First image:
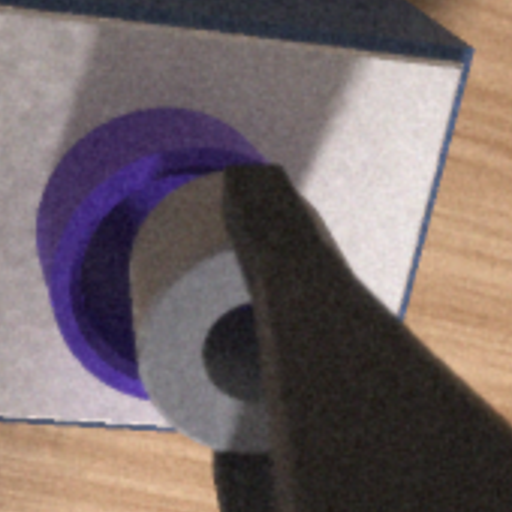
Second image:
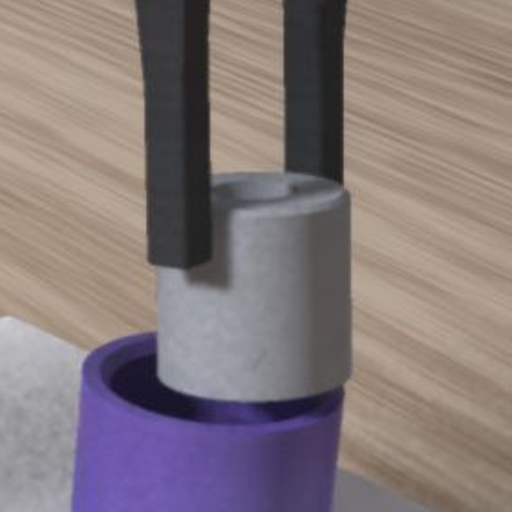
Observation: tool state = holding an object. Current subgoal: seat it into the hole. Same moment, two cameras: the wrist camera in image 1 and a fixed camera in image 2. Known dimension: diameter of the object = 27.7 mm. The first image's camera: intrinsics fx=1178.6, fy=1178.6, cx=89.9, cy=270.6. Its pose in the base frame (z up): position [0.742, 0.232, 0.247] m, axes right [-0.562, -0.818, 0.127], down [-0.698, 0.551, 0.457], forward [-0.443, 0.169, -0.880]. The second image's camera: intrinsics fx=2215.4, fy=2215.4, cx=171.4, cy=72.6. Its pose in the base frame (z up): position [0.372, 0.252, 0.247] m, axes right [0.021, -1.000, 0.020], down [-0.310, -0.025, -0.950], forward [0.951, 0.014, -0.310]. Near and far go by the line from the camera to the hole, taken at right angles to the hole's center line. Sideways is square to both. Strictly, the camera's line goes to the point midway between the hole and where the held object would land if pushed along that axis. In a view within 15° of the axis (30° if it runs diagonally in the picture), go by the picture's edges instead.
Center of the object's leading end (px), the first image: (231,269)
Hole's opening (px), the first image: (188,280)
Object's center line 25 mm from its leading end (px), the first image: (256,346)
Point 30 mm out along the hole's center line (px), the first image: (245,381)
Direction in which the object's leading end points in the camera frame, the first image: [0.00, -0.36, 0.93]
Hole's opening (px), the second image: (213,378)
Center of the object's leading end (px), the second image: (254,372)
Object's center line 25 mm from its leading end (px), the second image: (252,201)
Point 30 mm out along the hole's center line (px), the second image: (232,180)
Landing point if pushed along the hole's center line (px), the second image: (253,385)
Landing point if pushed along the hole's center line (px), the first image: (227,263)
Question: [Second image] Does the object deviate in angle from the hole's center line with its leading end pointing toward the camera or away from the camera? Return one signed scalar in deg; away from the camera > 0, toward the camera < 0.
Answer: -5
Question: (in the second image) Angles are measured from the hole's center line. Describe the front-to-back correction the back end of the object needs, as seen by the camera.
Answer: Leaning toward the camera
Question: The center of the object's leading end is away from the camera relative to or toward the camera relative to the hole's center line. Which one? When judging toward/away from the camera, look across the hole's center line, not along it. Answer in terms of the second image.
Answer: Toward
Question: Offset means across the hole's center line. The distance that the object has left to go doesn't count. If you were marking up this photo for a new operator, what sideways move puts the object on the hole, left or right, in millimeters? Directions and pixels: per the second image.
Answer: Left, 5.8 mm
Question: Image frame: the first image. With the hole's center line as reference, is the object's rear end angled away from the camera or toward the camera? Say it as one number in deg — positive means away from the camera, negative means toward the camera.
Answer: -5
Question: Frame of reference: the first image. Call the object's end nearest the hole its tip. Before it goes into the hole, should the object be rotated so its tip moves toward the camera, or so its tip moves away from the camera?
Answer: It should be rotated so its tip moves toward the camera.
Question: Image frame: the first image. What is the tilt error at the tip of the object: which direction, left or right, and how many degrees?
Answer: Right, 6°
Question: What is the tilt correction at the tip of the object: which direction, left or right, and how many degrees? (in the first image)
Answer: Left, 6°
